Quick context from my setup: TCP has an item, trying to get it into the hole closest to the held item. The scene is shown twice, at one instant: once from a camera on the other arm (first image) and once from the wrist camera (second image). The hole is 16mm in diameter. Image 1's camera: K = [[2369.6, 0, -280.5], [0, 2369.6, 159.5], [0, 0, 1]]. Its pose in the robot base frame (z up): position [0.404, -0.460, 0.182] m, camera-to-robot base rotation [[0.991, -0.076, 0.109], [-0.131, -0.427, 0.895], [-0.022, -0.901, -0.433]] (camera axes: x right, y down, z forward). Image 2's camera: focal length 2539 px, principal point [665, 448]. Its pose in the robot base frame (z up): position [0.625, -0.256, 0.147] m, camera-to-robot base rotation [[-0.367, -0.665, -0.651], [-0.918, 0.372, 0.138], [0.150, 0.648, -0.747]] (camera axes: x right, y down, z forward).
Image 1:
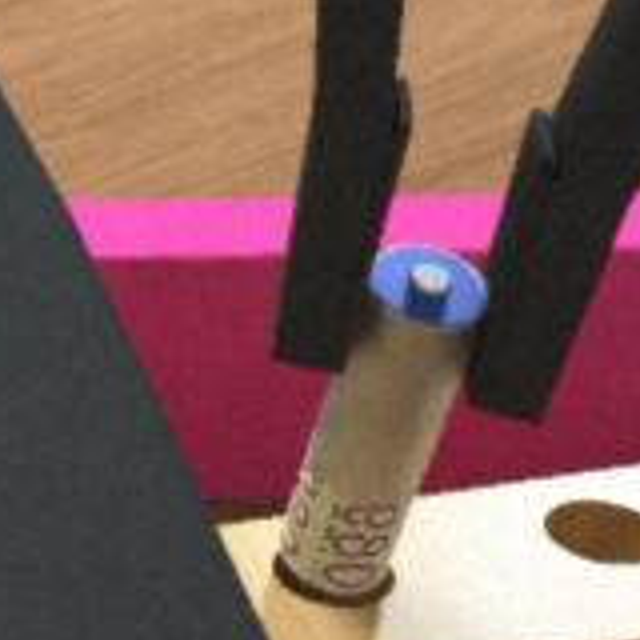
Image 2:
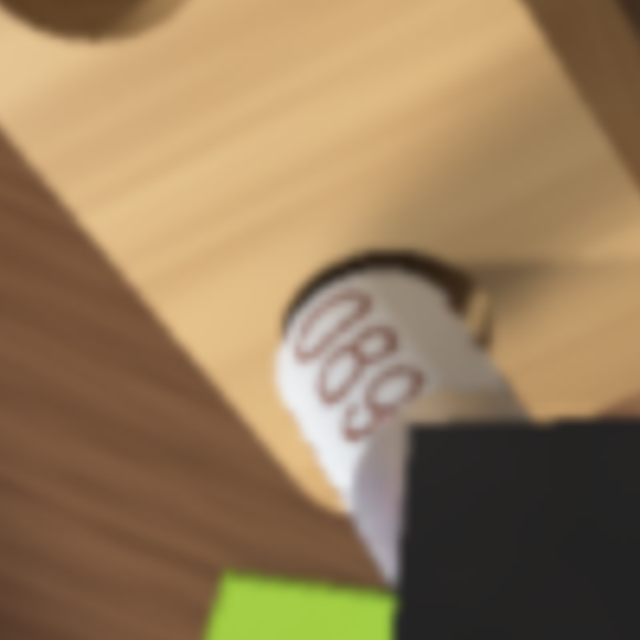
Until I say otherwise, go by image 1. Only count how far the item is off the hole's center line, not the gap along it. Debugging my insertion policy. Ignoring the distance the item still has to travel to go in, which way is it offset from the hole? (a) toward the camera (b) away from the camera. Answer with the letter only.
b
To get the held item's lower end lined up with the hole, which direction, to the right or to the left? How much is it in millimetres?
right, 0.3 mm
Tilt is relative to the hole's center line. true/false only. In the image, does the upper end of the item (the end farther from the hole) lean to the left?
false
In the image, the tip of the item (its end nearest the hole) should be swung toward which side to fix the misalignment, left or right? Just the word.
right
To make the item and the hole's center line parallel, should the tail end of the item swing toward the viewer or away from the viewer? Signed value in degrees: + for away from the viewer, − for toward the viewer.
+14
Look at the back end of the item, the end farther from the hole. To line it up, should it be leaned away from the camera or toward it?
Away
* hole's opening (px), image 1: [333, 571]
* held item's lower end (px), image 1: [333, 552]
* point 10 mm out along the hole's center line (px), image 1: [340, 508]
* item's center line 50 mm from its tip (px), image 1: [428, 284]
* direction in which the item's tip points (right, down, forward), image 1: [-0.05, 0.74, 0.67]
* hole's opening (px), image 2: [387, 335]
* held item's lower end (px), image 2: [369, 355]
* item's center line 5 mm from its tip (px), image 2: [390, 387]
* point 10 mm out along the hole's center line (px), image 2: [397, 420]
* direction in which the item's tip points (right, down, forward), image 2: [-0.39, -0.49, 0.78]
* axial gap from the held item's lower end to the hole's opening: 2.0 mm
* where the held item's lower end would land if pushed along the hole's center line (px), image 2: [367, 339]
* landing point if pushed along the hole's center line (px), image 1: [331, 564]
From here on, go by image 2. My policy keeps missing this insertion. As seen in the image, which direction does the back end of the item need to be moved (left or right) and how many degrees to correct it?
Left, 15 degrees
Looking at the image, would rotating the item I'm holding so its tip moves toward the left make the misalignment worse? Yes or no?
Yes
